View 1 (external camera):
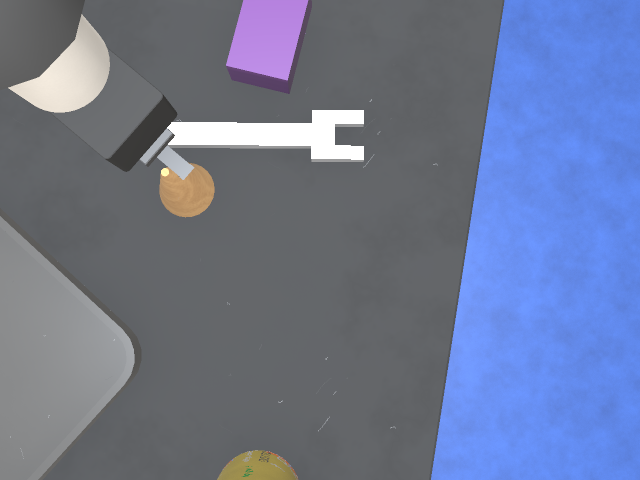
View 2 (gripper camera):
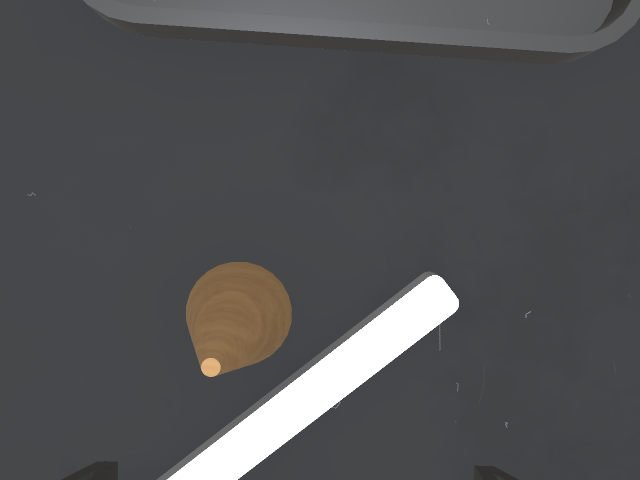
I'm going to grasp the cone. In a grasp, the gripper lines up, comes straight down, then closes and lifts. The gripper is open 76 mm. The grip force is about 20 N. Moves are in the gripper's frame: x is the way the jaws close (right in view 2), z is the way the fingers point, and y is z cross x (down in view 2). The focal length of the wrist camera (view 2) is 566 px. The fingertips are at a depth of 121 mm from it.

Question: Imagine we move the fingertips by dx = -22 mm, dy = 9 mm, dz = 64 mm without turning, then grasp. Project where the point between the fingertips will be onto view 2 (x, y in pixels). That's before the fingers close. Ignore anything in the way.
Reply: [232, 404]

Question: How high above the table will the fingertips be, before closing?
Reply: 56 mm

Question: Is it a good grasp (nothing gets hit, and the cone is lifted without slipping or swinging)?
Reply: No.

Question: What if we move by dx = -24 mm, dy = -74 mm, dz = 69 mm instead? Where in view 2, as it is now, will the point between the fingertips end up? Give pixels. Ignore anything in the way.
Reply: [229, 148]

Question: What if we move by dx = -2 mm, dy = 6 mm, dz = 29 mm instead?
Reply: [292, 444]

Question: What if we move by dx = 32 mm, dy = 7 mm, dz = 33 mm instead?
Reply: [414, 441]

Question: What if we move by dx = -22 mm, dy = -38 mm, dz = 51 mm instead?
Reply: [227, 264]
